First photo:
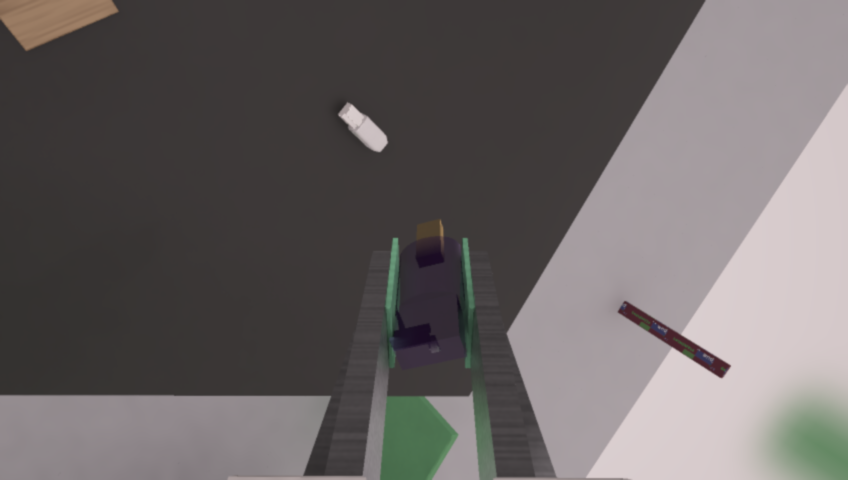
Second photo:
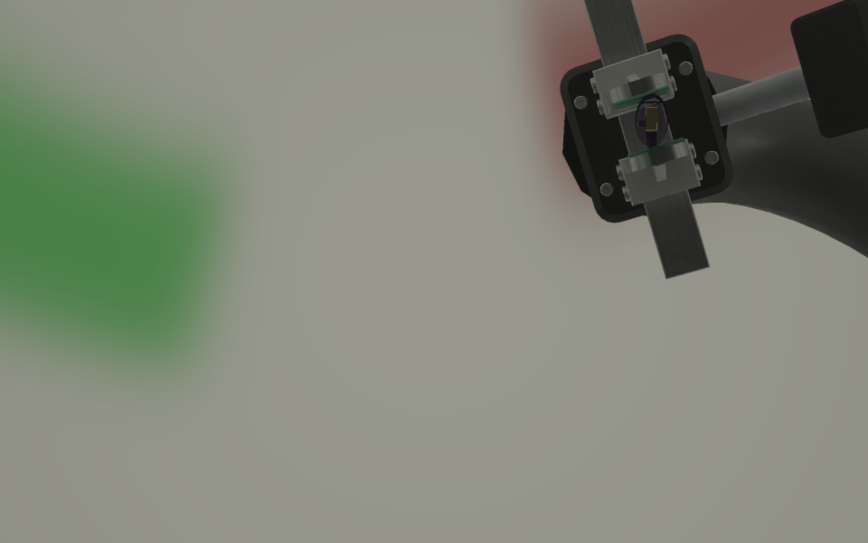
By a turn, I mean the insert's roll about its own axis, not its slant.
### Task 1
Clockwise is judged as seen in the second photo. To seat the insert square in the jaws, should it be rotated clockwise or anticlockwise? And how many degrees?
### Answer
17 degrees anticlockwise
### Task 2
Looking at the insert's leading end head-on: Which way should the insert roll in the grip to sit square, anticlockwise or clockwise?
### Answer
anticlockwise
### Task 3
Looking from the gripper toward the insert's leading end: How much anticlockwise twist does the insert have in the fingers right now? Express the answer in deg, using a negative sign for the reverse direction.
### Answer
17
